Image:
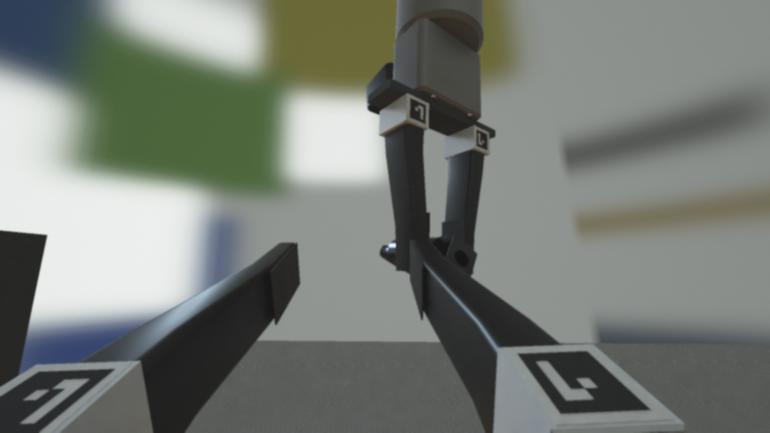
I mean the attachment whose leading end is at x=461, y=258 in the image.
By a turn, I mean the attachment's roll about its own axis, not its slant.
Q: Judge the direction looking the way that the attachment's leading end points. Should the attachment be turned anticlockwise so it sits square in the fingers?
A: no
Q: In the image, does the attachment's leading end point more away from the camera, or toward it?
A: toward
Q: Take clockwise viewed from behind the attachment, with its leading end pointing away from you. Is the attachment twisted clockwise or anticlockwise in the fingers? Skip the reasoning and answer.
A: anticlockwise
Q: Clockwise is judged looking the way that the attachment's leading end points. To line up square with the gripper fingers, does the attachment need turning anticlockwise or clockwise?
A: clockwise
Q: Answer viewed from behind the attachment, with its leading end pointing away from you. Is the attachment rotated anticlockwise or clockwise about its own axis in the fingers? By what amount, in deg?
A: 25° anticlockwise
